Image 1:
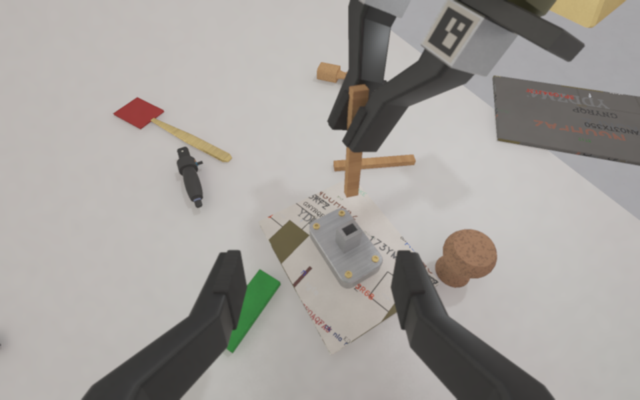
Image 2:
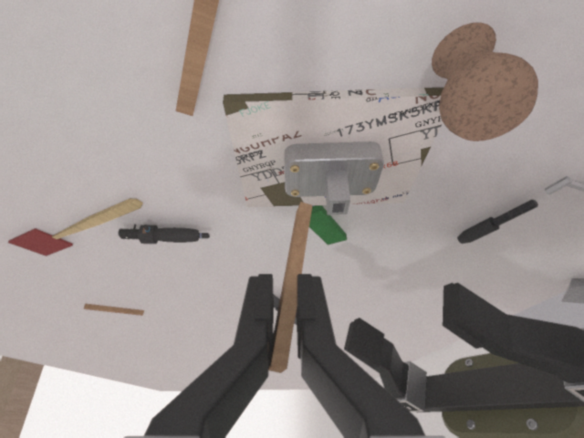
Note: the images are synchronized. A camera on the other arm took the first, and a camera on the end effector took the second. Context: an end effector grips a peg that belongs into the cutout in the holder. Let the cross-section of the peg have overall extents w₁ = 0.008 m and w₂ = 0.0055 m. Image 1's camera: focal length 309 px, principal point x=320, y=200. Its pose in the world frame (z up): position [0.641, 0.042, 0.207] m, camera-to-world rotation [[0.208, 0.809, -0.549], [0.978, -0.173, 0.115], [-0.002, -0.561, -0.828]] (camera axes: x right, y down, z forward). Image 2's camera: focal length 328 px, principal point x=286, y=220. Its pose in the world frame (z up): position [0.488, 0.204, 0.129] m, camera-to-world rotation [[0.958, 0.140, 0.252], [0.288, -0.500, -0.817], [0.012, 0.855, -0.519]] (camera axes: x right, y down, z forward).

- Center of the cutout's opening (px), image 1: x=349, y=229
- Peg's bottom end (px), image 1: x=351, y=194
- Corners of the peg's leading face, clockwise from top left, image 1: x=343, y=192, x=355, y=190, x=358, y=195, x=346, y=198
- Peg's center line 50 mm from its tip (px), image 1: x=356, y=125
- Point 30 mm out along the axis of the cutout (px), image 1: x=353, y=202
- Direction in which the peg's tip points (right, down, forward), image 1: [0.02, 0.71, 0.70]
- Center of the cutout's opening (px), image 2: x=338, y=207
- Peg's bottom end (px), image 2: x=304, y=207
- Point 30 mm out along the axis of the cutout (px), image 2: x=344, y=262
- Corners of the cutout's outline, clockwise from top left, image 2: x=333, y=203, x=345, y=203, x=343, y=212, x=331, y=212
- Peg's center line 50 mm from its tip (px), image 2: x=286, y=310
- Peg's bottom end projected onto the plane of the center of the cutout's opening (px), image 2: x=303, y=194
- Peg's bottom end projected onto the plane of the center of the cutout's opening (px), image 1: x=350, y=200

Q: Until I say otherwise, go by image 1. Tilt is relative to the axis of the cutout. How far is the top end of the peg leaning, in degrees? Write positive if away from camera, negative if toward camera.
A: +10.8°

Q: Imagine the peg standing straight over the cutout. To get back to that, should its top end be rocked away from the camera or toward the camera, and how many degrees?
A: Toward the camera, 10.8 degrees.

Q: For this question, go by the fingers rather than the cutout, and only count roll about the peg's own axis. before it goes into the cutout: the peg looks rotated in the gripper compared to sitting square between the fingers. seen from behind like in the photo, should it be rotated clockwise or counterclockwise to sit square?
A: counterclockwise

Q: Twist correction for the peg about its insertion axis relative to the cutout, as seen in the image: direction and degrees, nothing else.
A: counterclockwise 15.1°

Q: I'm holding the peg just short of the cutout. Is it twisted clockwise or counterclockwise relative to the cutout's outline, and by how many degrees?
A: Clockwise, 15.1 degrees.

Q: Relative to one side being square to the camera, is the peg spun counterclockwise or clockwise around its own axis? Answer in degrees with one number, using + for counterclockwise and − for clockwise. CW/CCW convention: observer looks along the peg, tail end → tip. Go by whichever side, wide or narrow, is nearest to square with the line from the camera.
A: 22.4

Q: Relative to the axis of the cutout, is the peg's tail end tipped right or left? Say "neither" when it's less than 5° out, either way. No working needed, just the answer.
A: neither

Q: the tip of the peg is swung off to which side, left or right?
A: right

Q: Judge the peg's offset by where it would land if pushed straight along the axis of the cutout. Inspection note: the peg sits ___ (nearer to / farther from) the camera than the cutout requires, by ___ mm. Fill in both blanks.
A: Farther from, 21.5 mm

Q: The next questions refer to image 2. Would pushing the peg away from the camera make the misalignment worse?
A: No
